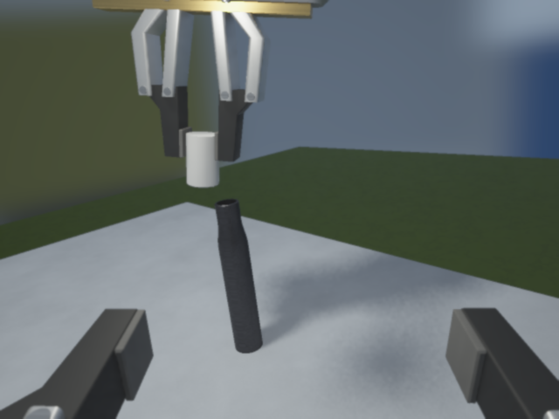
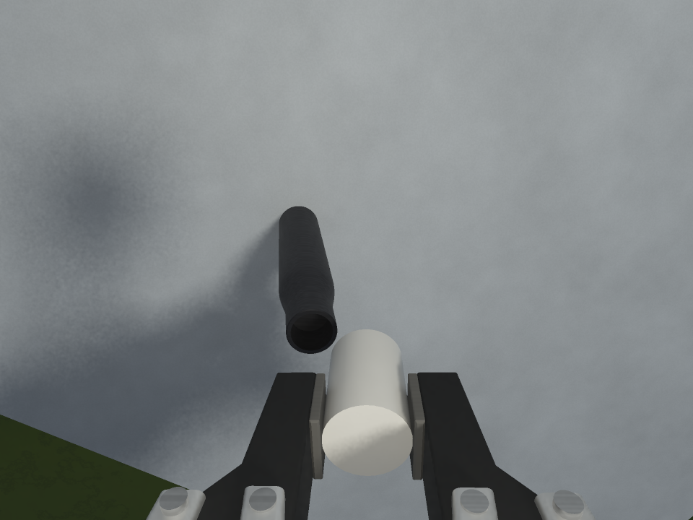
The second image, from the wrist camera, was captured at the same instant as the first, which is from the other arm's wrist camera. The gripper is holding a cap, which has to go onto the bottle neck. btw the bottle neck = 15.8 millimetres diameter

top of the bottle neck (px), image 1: (226, 202)
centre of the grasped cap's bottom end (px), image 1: (203, 183)
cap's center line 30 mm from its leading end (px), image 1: (202, 136)
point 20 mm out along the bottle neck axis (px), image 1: (221, 171)
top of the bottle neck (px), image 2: (311, 332)
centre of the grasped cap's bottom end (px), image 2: (366, 359)
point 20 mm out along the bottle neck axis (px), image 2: (316, 371)
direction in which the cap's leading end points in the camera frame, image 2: [0.03, -0.38, 0.92]
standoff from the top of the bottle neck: 13.1 mm
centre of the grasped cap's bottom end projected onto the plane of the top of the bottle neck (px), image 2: (359, 335)
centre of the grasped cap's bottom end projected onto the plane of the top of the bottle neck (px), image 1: (206, 202)
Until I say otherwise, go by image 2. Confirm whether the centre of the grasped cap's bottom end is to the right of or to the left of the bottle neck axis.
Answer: right
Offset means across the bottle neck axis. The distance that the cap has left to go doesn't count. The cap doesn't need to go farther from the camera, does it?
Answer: No, it doesn't.
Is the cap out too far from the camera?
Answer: Yes
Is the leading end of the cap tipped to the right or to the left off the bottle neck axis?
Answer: right
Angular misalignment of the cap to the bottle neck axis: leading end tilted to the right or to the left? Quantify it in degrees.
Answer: right, 9 deg
